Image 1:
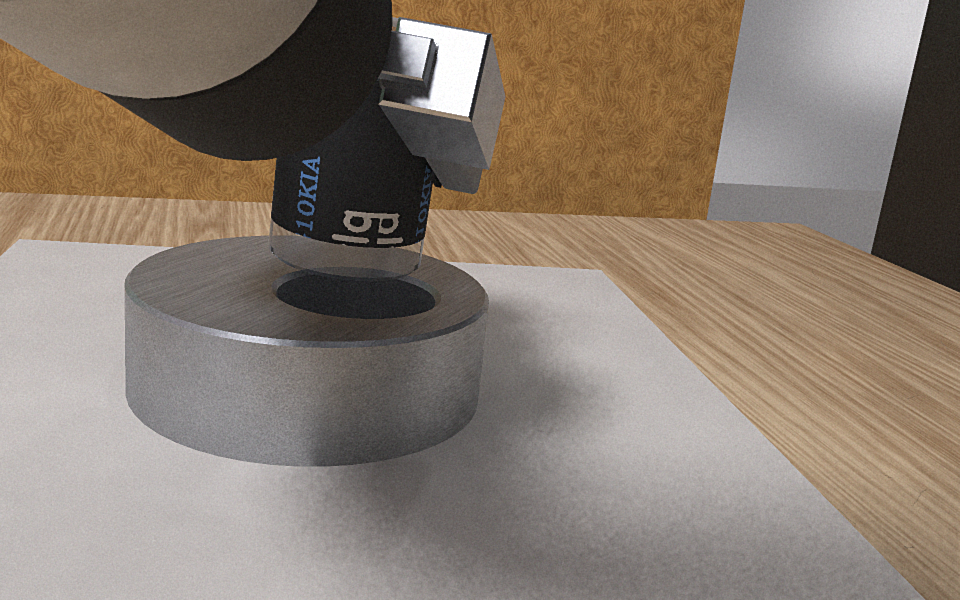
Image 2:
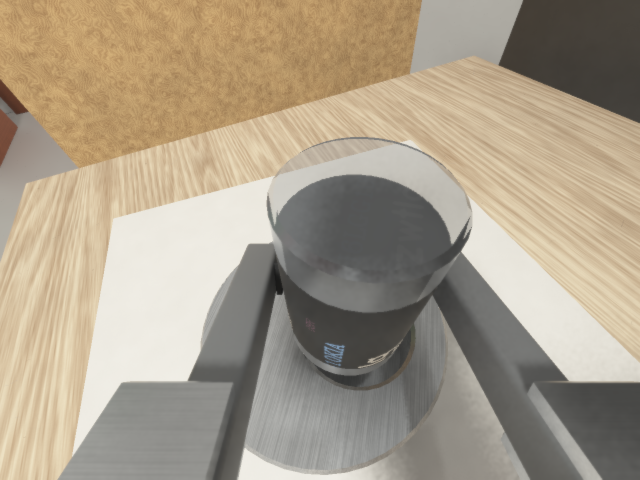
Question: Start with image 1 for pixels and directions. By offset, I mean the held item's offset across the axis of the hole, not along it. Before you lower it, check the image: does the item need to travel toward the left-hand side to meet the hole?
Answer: No
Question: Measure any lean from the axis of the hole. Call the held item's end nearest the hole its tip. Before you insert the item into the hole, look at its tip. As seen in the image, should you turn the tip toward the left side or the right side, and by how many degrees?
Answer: The right side, 3 degrees
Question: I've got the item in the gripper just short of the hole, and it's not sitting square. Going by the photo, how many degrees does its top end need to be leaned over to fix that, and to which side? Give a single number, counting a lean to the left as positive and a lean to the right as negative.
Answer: 3°
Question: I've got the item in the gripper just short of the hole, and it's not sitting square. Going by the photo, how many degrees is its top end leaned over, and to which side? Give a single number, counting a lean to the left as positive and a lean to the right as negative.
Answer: -3°
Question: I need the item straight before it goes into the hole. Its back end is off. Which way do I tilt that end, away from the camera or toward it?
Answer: Away from the camera.
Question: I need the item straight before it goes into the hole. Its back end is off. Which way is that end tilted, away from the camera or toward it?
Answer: Toward the camera.
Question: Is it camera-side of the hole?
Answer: No.
